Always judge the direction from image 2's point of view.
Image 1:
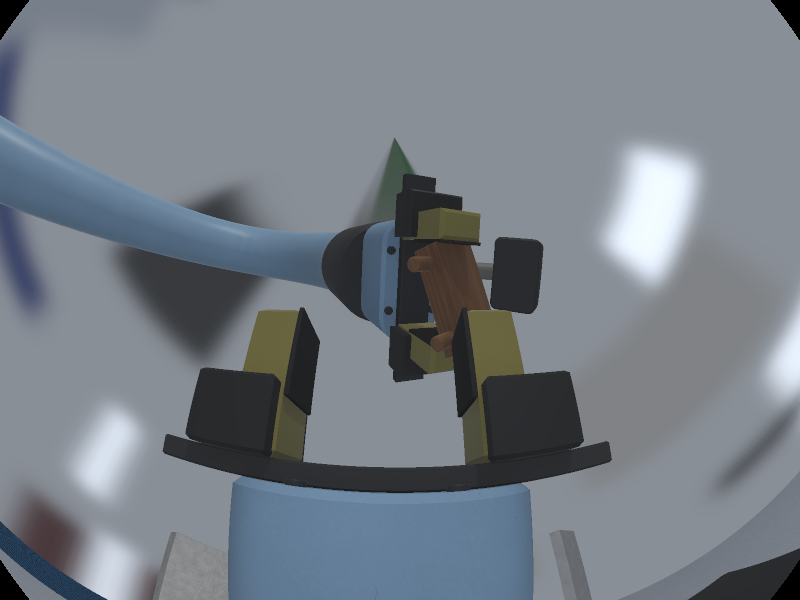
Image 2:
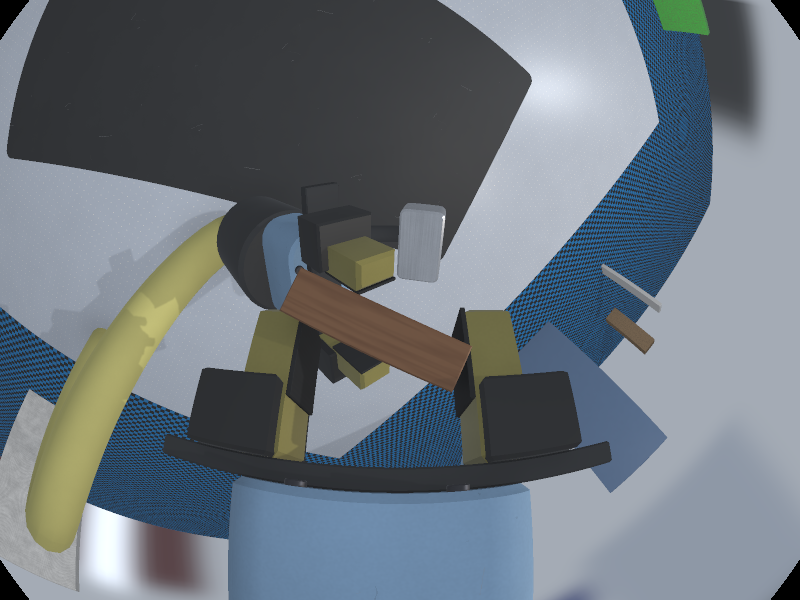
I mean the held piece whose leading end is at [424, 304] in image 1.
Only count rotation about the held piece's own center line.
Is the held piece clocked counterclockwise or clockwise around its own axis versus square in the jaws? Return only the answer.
Clockwise
